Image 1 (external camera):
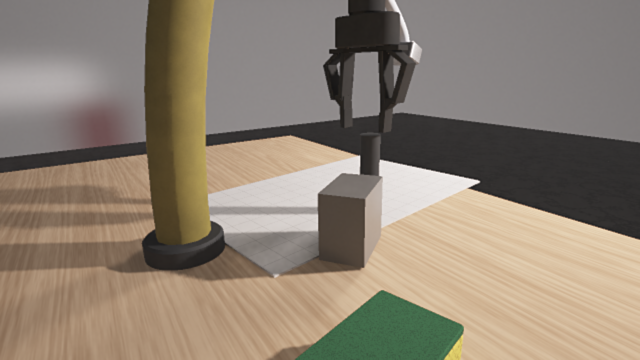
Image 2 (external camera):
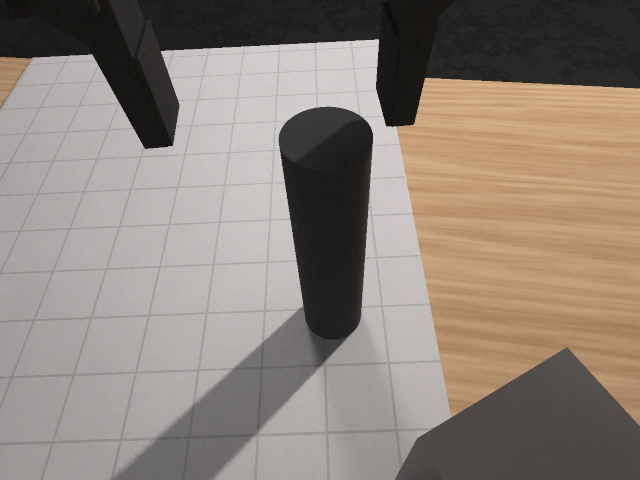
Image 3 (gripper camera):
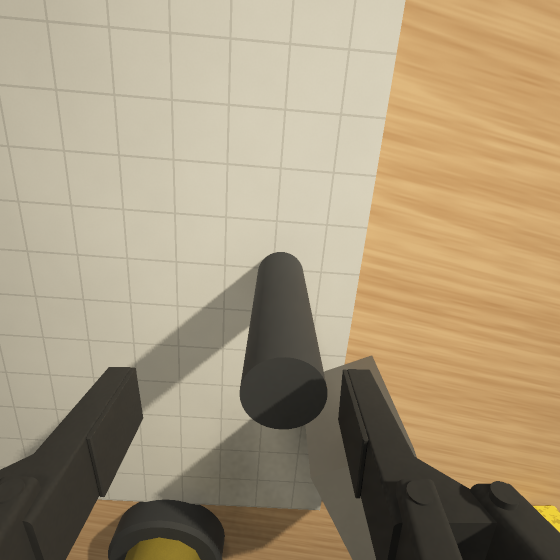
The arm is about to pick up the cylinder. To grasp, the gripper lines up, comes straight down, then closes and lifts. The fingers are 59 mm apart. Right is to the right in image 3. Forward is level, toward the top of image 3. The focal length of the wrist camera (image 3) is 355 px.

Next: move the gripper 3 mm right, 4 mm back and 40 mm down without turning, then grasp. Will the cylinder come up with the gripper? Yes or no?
Yes

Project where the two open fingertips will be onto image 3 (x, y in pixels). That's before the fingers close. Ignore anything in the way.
(183, 336) and (329, 338)

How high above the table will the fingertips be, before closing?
77 mm
